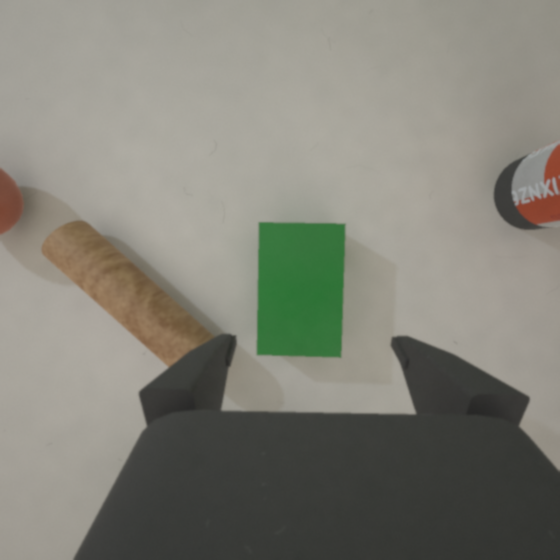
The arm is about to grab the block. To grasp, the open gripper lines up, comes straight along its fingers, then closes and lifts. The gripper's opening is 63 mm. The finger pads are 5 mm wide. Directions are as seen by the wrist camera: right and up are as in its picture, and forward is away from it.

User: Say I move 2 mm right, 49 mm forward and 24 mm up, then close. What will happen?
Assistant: It's held firmly, and lifts cleanly.

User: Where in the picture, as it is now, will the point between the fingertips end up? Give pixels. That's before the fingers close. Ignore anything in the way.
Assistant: [307, 281]

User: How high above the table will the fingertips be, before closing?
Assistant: 18 mm

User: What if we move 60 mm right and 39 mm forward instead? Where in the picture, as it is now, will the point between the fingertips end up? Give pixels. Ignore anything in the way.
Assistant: [414, 325]

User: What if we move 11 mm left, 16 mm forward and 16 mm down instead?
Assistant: [286, 367]
